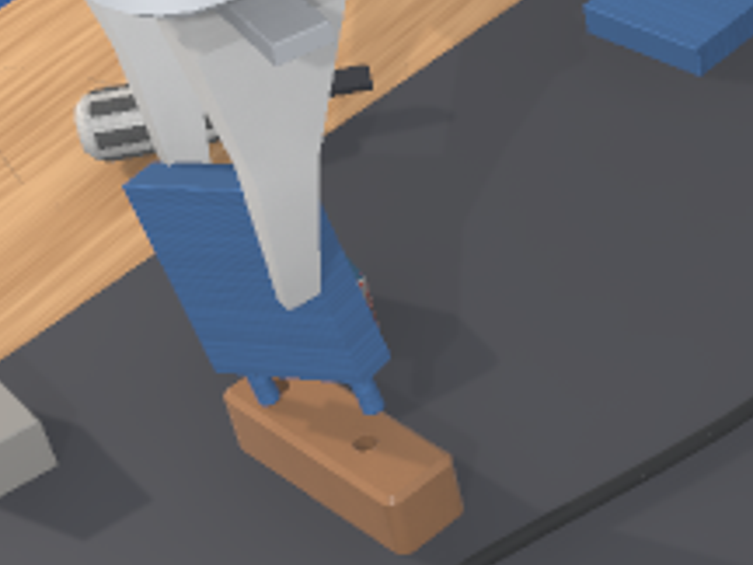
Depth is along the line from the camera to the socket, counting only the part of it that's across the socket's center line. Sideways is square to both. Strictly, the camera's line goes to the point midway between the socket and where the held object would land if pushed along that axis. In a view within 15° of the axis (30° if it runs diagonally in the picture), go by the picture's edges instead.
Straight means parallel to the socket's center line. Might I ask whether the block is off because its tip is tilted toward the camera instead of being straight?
Yes
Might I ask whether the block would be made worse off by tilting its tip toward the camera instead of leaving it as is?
Yes
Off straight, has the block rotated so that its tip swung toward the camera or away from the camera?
Toward the camera
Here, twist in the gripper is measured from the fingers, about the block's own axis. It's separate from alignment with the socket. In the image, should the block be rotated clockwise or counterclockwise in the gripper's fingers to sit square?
clockwise
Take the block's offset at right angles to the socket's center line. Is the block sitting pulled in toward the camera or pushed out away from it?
Pulled in toward the camera, 3 mm.
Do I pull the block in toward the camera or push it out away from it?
Push it out away from the camera, 3 mm.
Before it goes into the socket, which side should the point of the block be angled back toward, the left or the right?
It should be angled back toward the left.
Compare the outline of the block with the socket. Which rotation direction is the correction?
Clockwise
